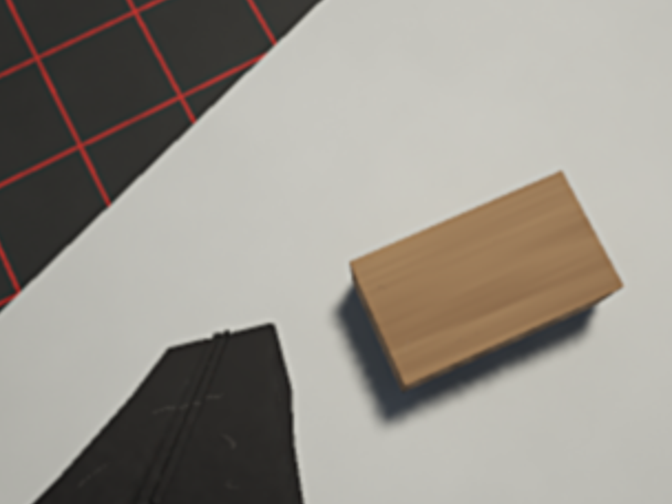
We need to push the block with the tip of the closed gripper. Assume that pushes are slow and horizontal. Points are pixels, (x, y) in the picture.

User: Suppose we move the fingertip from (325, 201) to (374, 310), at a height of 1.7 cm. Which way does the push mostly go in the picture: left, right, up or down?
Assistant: down

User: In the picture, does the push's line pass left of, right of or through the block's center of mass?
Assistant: Left of it

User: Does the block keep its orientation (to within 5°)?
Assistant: No.
